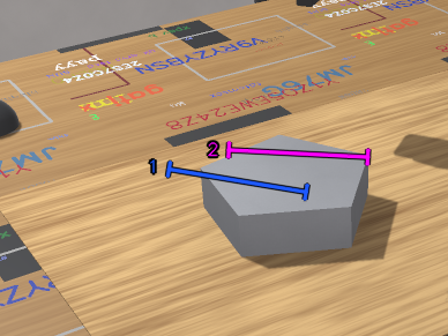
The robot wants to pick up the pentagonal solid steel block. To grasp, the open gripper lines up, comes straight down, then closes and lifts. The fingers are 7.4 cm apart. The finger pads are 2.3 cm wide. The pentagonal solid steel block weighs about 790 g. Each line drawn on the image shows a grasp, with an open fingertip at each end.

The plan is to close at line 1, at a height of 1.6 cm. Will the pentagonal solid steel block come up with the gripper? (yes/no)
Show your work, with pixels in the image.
Open fingertips: (169, 169) and (306, 192)
Way in: a finger hits the pentagonal solid steel block at (315, 169).
Answer: no
